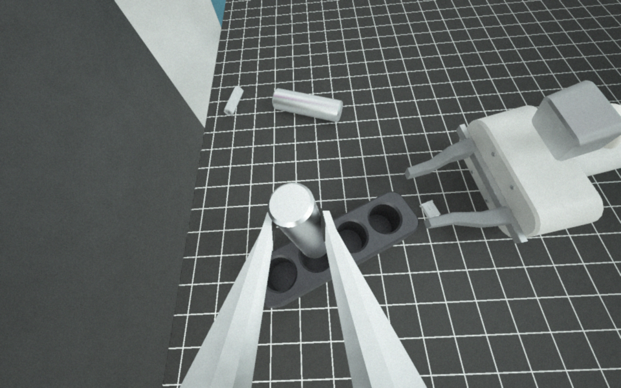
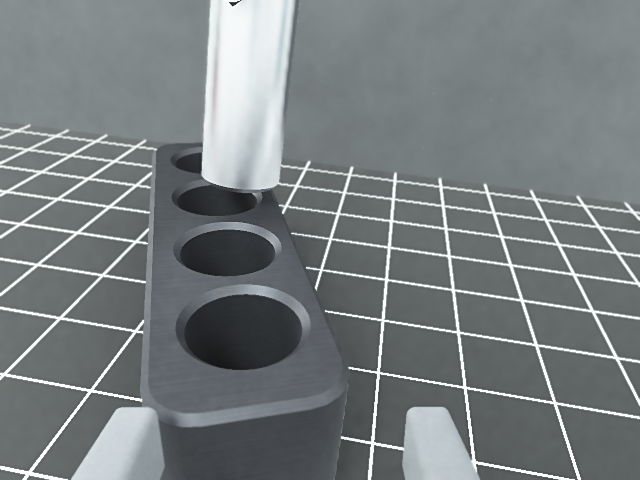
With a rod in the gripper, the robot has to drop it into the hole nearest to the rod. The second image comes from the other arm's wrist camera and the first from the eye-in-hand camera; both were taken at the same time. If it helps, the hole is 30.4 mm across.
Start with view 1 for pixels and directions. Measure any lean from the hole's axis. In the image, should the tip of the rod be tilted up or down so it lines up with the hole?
up
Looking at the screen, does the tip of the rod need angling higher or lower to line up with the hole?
Higher
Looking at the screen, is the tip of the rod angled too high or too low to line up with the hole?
Too low
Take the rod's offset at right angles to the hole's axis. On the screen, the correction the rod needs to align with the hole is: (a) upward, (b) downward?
(b) downward
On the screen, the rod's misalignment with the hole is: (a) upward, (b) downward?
(a) upward
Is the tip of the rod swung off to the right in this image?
Yes.
